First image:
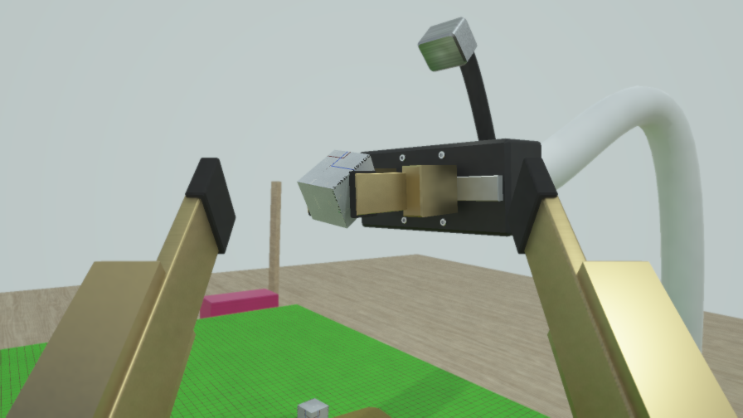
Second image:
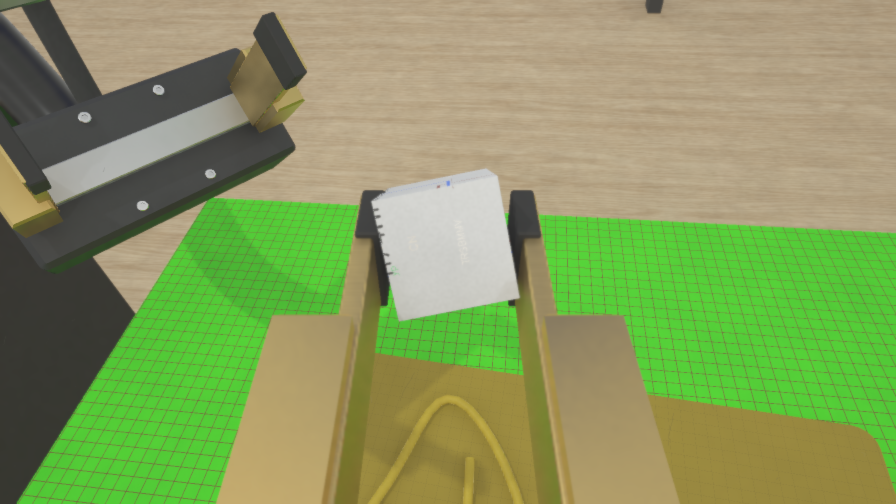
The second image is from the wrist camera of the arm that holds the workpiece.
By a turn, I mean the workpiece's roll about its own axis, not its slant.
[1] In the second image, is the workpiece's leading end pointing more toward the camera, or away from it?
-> away

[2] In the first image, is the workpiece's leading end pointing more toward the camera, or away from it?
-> toward

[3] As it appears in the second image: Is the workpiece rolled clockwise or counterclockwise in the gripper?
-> counterclockwise

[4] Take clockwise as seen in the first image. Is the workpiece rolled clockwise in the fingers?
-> yes

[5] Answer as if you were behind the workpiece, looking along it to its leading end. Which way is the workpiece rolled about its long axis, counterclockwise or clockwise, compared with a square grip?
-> counterclockwise
